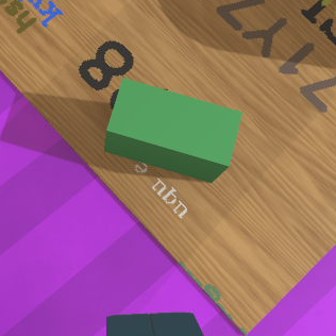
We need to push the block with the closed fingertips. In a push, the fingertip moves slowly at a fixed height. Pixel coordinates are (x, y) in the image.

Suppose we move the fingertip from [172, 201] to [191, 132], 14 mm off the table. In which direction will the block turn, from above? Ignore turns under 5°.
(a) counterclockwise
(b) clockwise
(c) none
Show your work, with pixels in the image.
In the image, it goes mostly up.
The center of mass is at [169, 132].
The push's line passes right of the center of mass.
Pushing up, right of the center of mass, turns it counterclockwise.
Answer: a
